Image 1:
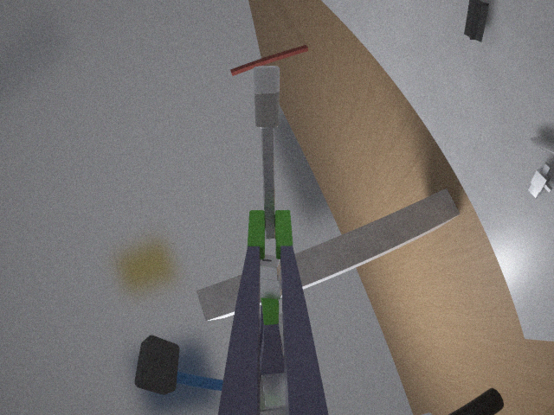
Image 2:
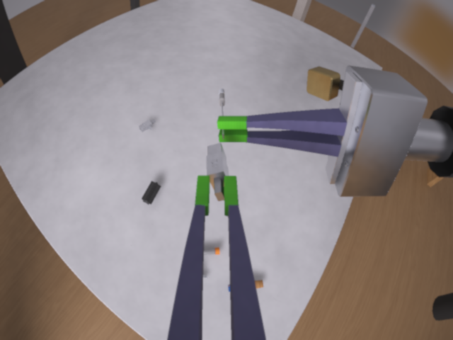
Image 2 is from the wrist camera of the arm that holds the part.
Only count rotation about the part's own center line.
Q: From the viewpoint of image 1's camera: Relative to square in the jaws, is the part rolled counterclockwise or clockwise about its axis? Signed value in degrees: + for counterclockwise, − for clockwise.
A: -17
